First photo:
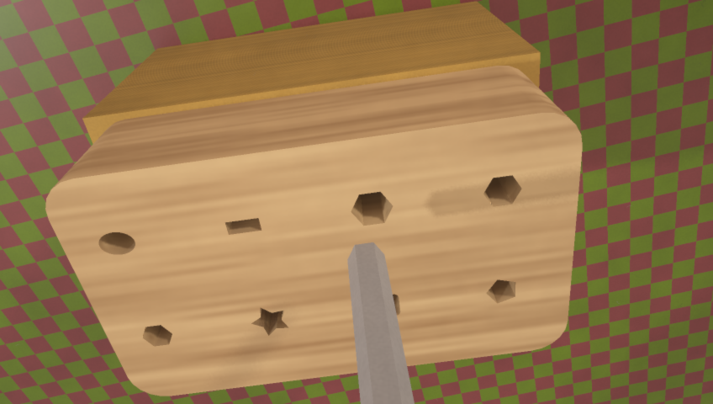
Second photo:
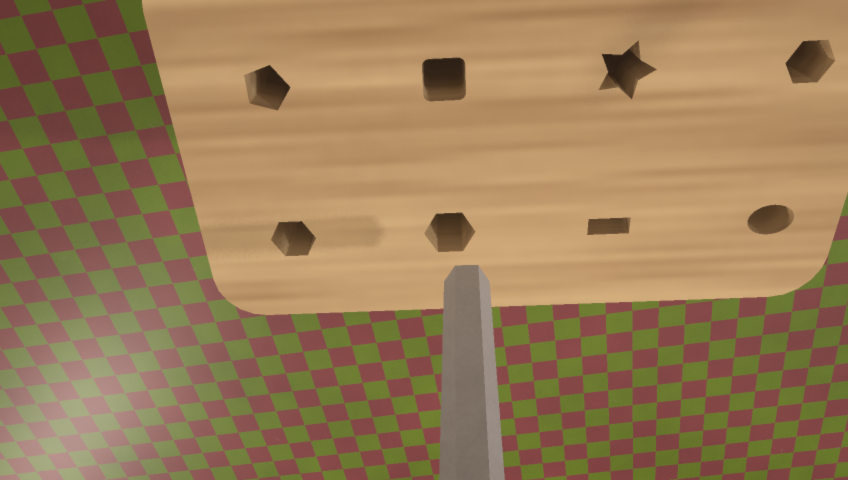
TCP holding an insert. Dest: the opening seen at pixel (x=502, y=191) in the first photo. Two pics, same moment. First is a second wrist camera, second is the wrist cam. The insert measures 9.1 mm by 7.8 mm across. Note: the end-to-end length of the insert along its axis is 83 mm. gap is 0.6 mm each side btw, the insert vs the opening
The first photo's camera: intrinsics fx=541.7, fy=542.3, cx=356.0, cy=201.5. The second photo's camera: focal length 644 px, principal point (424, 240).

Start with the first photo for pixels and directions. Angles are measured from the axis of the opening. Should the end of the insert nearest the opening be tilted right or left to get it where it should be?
right
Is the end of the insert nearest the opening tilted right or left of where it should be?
left
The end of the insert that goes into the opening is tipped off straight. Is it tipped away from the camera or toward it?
away
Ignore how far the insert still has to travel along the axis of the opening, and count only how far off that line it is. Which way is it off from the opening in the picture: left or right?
Left
